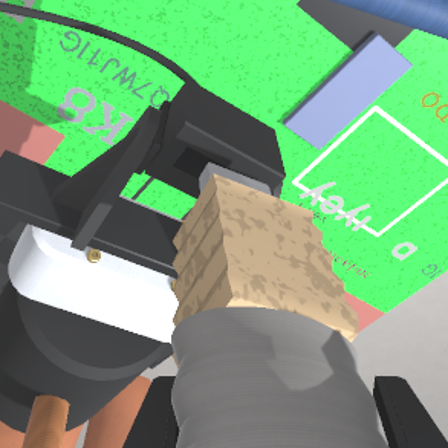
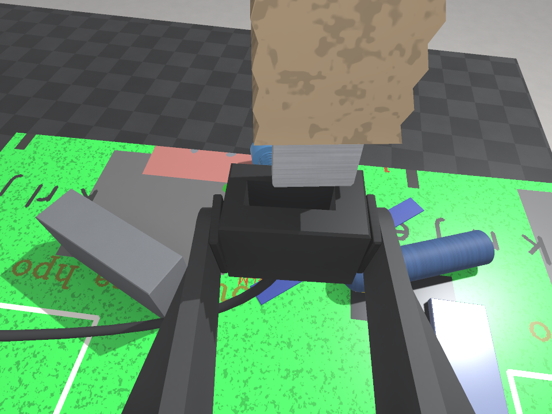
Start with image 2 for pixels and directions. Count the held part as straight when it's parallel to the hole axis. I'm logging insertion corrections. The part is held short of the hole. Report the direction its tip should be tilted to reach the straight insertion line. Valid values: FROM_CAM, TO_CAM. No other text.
FROM_CAM

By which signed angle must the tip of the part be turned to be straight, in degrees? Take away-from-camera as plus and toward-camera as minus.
+5.9°

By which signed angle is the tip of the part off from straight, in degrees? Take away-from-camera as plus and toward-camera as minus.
-5.9°

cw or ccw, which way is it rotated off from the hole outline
ccw

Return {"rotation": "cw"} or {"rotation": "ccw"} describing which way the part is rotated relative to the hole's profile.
{"rotation": "ccw"}

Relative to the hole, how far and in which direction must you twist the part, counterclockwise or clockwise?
Twist it 6.6° clockwise.

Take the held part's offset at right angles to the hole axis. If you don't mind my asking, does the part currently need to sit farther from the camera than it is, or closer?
closer

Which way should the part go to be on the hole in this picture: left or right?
left

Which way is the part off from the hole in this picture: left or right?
right

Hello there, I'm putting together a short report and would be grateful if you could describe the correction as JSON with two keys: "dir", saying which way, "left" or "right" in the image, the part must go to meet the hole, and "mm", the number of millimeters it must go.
{"dir": "left", "mm": 5.4}

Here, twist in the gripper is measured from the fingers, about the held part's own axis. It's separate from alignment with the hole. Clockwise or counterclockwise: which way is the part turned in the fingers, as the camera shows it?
clockwise

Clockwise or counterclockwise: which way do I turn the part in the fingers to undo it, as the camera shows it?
counterclockwise

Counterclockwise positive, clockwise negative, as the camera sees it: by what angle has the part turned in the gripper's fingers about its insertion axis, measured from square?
-28.5°
